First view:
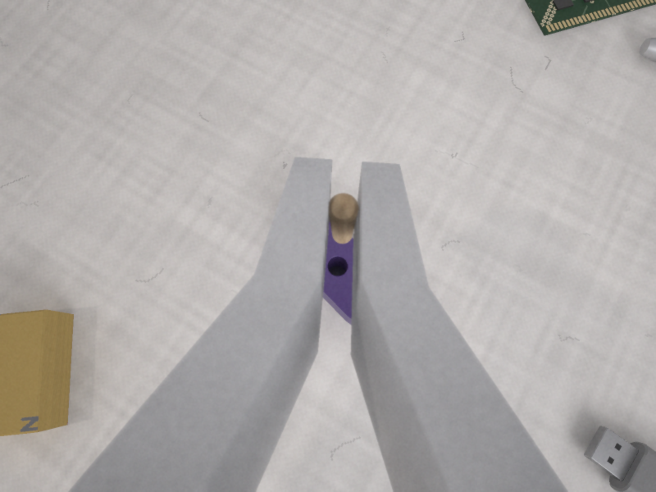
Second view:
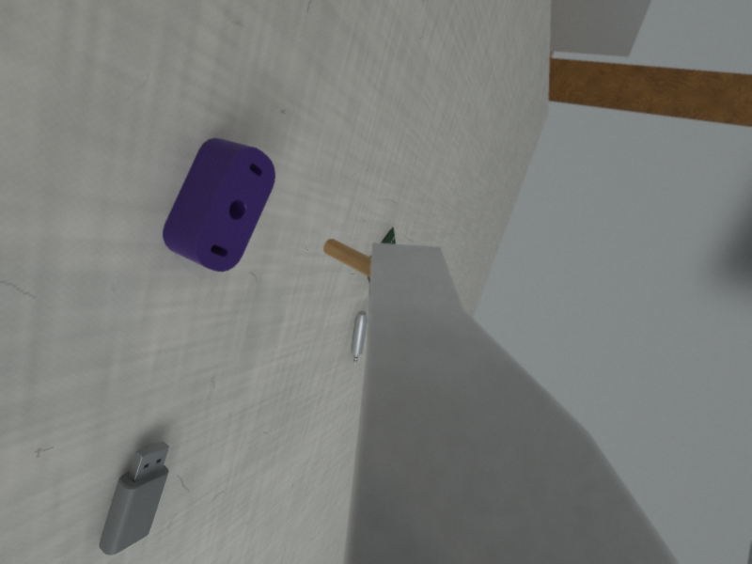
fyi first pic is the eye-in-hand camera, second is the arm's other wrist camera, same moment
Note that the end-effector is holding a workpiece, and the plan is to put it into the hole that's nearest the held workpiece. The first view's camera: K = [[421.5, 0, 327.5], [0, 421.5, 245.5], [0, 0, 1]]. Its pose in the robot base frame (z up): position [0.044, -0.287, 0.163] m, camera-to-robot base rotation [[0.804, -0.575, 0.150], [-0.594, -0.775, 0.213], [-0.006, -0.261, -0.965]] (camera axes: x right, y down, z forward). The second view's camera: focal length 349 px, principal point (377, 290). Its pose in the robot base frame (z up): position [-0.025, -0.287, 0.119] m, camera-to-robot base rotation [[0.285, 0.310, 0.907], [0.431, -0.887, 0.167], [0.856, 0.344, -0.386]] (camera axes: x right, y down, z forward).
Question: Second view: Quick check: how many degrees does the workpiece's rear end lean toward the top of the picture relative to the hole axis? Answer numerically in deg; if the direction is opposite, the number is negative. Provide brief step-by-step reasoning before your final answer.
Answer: Tip at (328, 245)
10 mm back along its center line: (350, 257)
If it were straight, that would be at (354, 255)
The difference has a component of 3.1 px toward the bottom of the picture
At about 3.33 px/mm, that's 3.1 / 3.33 = 0.9 mm
Its rear end leans asin(0.9 / 10) = 5° that way, so its tip points toward the top of the picture
Answer: -5

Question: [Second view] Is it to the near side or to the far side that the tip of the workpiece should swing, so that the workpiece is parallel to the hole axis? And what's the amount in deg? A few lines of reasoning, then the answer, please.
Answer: If it were straight, the workpiece would be seen about 57° from end-on
It's seen about 48° from end-on
Its rear end leans 57 - 48 = 9° to the near side, so its tip points to the far side
Answer: near side, 9°

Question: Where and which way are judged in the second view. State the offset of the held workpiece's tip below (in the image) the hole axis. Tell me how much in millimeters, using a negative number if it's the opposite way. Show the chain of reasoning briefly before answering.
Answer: Tip at (328, 245), hole at (237, 210)
Gap along the axis ≈ 40.8 mm
Pushed straight in, it lands at (237, 212)
Its miss has a component of 2.2 px toward the bottom of the picture
Scale that way ≈ 2.8 px/mm
Offset = 2.2 / 2.8 = 0.8 mm
Answer: 0.8
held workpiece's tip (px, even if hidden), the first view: (342, 233)
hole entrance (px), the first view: (337, 266)
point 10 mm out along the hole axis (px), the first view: (338, 259)
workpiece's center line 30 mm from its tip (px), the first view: (342, 216)
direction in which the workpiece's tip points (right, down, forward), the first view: [0.03, 0.08, 1.00]
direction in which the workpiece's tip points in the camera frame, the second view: [-0.75, -0.41, 0.52]
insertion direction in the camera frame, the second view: [-0.86, -0.34, 0.39]
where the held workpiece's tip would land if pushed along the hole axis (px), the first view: (339, 267)

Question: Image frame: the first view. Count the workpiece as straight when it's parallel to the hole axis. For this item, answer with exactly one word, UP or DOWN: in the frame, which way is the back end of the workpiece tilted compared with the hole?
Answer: DOWN

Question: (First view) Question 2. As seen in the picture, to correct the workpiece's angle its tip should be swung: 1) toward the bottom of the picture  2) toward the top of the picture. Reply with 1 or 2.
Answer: 1
